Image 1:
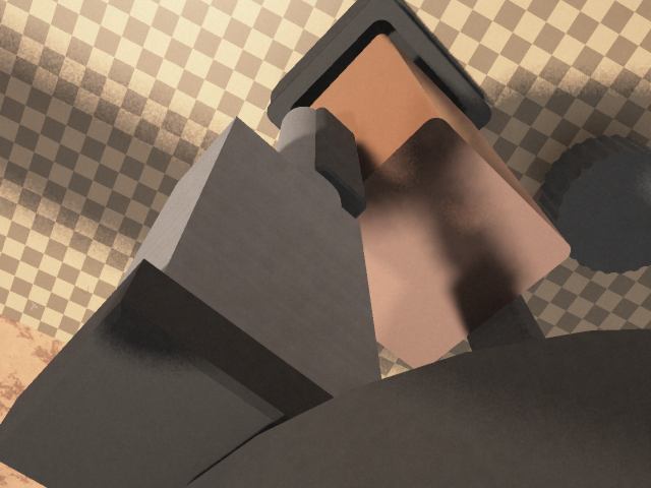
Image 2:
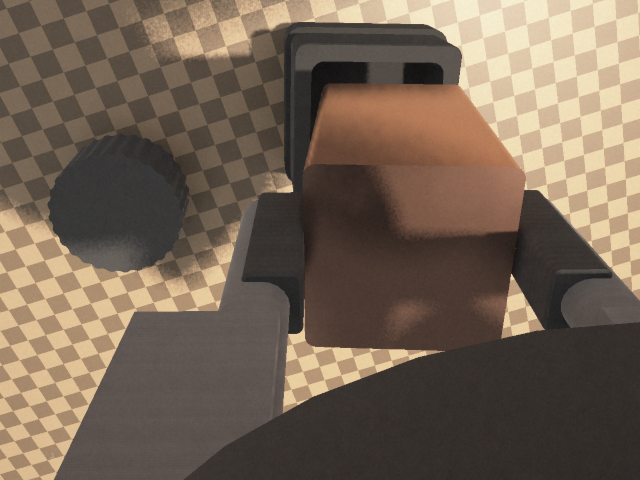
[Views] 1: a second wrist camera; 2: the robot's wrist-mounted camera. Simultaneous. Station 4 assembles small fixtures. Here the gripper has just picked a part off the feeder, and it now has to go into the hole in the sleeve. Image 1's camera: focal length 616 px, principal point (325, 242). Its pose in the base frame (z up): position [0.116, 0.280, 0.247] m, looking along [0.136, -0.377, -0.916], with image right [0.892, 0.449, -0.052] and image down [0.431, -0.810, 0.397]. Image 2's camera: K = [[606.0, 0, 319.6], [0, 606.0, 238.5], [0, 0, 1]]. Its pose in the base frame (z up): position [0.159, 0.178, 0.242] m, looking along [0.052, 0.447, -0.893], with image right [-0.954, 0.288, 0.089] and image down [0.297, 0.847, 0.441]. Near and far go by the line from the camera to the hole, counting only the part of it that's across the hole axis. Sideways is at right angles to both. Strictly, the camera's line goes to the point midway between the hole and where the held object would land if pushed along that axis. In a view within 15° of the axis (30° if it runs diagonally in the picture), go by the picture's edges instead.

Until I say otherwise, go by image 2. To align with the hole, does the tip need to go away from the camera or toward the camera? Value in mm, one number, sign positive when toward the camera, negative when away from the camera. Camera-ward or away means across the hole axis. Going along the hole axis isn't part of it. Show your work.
Tip at (389, 151), hole at (374, 128)
Gap along the axis ≈ 26.1 mm
Pushed straight in, it lands at (374, 128)
Its miss has a component of 0.0 px toward the camera
Scale that way ≈ 2.75 px/mm
Offset = 0.0 / 2.75 = 0.0 mm
Answer: 0.0
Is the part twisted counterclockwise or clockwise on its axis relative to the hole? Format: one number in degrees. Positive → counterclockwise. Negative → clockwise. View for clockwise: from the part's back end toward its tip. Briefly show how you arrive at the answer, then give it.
Across its tip, its midline runs from (322, 150) to (456, 152)
Matched to the hole, that would run from (322, 148) to (456, 154)
So it's rolled about 2° counterclockwise
Answer: 2
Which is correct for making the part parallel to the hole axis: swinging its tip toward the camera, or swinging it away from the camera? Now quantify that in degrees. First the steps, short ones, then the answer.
Tip at (389, 151)
50 mm back along its center line: (399, 217)
If it were straight, that would be at (429, 218)
The difference has a component of 15.7 px toward the camera
At about 3.79 px/mm, that's 15.7 / 3.79 = 4.1 mm
Its back end leans asin(4.1 / 50) = 5° that way, so its tip points away from the camera
Answer: Toward, 5 deg
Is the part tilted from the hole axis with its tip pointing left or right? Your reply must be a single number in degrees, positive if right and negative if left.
7
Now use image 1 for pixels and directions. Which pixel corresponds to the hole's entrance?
(378, 113)
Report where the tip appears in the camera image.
(380, 131)
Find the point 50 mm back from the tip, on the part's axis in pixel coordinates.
(407, 205)
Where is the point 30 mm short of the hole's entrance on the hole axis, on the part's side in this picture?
(381, 134)
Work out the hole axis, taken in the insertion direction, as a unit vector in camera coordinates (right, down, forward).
[0.05, -0.40, 0.92]
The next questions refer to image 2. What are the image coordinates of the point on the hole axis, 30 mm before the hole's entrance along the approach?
(391, 155)
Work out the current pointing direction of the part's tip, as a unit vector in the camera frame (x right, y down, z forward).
[0.05, -0.43, 0.90]
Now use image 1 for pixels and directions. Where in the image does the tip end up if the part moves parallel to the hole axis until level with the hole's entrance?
(378, 113)
